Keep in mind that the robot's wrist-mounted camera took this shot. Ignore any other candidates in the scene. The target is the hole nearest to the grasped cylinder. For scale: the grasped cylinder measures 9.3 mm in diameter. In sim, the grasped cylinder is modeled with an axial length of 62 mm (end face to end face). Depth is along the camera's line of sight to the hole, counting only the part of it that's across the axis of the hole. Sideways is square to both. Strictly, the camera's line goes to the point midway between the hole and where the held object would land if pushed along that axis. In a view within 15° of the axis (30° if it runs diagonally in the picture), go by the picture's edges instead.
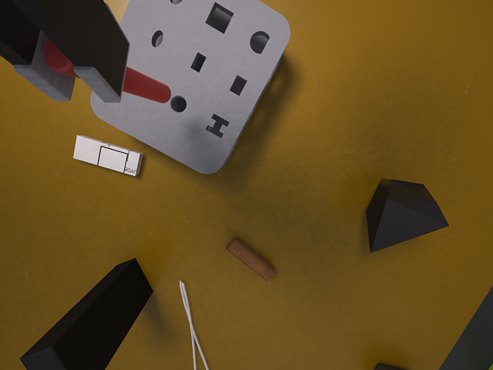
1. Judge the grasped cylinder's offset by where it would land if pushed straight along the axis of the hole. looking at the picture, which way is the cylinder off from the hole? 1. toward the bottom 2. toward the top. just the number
2

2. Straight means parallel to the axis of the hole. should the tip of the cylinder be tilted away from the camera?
yes
